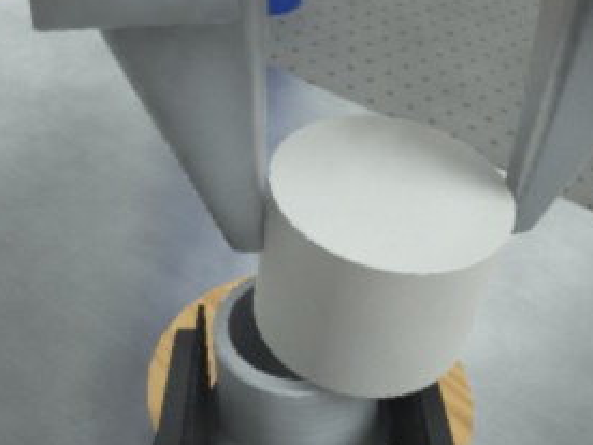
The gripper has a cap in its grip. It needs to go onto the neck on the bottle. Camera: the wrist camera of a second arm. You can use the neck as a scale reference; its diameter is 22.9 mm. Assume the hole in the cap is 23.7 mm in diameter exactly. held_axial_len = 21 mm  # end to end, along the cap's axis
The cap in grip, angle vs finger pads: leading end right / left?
Left

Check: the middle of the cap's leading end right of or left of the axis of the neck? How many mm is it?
Right, 7.8 mm

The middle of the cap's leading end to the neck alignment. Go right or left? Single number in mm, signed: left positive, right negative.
7.8

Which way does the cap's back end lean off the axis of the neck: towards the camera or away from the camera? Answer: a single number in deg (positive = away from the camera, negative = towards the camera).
-1

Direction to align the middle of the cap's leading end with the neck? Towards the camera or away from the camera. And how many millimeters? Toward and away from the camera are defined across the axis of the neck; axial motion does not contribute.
Towards, 1.4 mm

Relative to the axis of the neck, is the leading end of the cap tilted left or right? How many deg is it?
Left, 6°

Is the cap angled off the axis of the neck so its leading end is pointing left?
Yes

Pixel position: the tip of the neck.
(300, 323)

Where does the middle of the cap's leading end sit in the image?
(361, 310)

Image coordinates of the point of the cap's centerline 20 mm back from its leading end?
(392, 190)

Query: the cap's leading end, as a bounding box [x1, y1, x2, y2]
[253, 238, 465, 398]

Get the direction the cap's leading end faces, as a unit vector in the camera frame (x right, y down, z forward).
[-0.11, 0.82, 0.56]

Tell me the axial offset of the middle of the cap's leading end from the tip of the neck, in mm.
1.6 mm

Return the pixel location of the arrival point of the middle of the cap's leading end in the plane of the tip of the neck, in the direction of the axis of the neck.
(360, 319)

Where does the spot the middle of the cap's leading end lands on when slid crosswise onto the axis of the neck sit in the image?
(300, 315)

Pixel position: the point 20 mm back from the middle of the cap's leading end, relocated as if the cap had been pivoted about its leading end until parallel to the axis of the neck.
(373, 186)
